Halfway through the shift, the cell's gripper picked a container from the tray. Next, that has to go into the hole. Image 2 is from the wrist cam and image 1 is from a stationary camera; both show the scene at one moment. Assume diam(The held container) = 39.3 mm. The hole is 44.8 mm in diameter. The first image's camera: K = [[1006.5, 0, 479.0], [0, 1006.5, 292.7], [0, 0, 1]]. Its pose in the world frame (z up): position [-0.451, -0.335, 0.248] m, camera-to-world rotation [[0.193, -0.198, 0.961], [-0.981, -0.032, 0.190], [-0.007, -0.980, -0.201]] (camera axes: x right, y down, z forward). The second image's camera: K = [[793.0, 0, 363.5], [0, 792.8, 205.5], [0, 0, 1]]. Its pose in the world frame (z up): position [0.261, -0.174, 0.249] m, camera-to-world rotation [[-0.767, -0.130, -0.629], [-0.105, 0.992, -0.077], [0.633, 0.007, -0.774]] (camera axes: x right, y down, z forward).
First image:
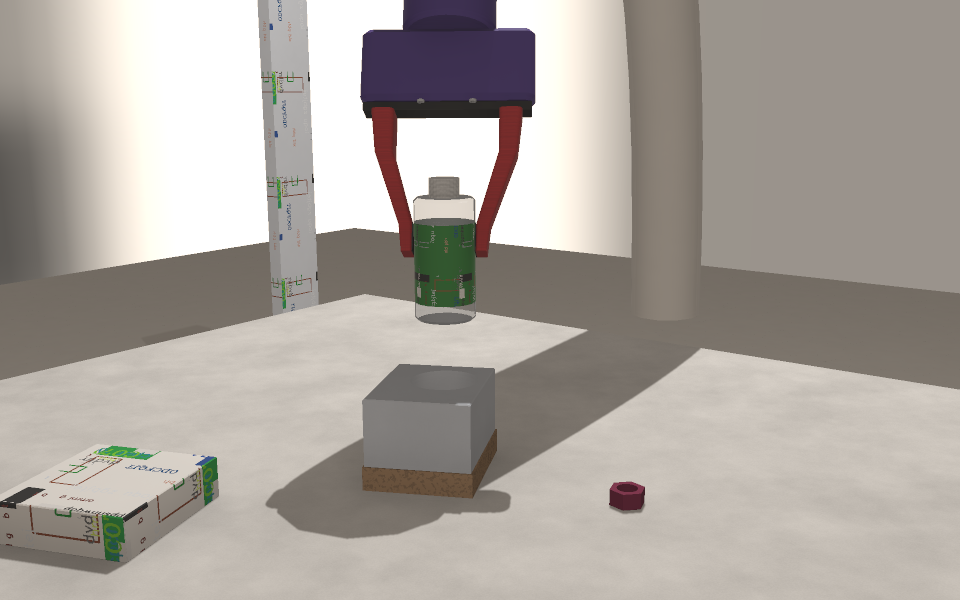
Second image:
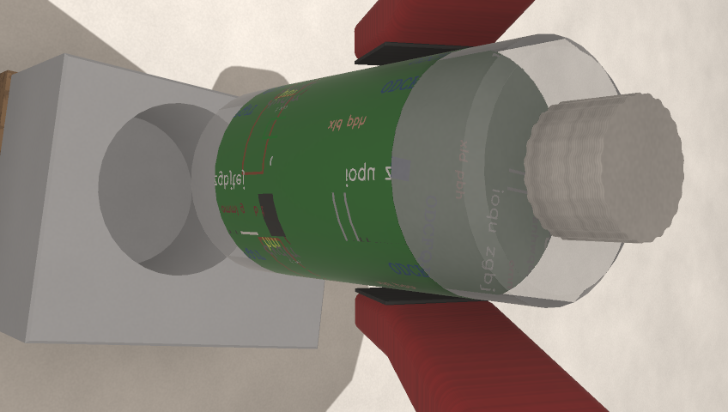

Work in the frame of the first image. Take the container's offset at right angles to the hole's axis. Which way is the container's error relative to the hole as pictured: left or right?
Right

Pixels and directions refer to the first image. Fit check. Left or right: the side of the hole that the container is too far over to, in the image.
Right

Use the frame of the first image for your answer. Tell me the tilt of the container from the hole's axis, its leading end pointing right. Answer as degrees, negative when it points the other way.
-0.1

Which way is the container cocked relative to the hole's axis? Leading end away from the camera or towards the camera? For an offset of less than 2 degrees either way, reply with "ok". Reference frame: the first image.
ok
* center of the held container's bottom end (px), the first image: (445, 318)
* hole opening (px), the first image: (444, 380)
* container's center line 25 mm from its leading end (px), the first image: (445, 280)
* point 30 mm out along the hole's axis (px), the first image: (443, 335)
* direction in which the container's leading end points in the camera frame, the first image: [0.00, 0.98, 0.20]
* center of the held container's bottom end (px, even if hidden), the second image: (268, 181)
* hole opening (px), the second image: (182, 189)
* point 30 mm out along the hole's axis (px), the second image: (242, 188)
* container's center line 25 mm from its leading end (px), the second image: (337, 179)
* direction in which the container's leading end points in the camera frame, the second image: [-0.63, 0.00, 0.77]
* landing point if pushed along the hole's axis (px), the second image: (182, 184)
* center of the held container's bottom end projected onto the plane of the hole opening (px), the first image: (446, 379)
